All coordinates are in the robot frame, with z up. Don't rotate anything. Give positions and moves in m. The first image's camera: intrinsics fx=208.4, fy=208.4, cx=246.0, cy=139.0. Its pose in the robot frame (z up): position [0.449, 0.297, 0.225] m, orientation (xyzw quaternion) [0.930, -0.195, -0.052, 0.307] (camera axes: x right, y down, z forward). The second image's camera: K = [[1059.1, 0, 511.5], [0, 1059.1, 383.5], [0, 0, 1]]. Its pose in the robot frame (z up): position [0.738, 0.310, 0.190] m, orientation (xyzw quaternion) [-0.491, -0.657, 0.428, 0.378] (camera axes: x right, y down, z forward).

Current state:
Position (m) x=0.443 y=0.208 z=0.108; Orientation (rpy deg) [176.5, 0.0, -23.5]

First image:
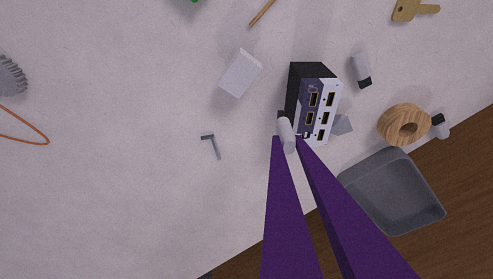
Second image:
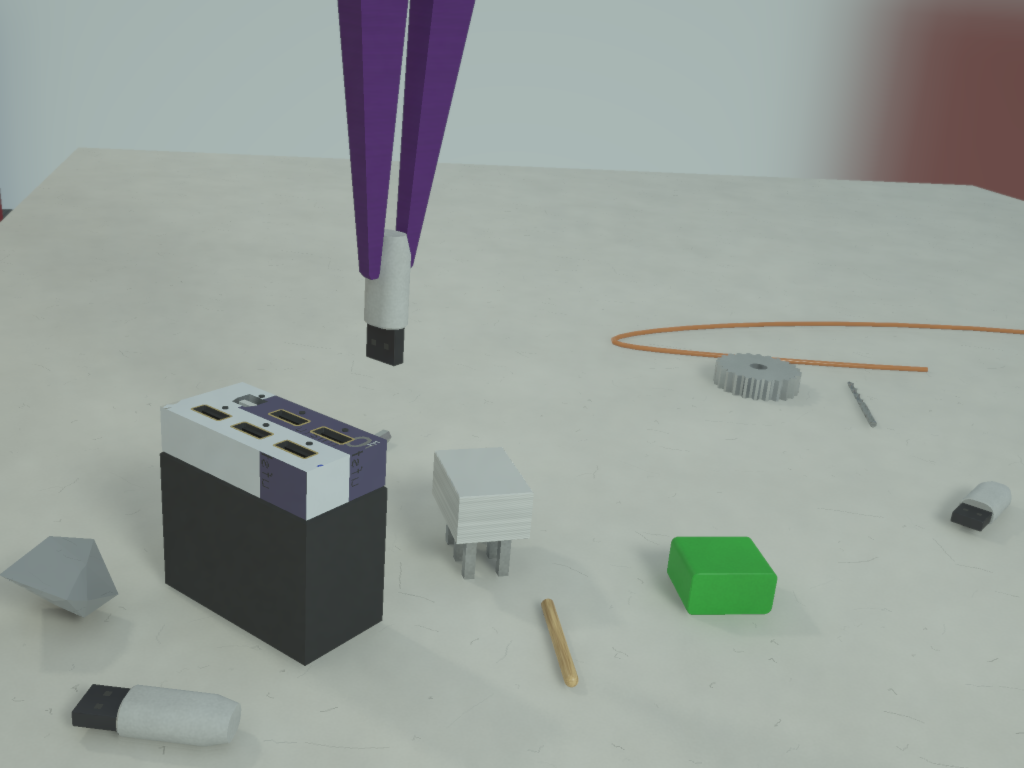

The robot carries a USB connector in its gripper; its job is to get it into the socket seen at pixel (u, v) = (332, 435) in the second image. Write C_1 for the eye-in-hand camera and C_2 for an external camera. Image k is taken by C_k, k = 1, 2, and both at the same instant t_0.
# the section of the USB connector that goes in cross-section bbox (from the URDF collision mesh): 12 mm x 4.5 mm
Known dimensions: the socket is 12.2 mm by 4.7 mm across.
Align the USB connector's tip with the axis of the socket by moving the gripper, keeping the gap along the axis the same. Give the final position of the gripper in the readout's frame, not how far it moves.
x=0.473 y=0.204 z=0.108
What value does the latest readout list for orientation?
[176.5, 0.0, -23.5]
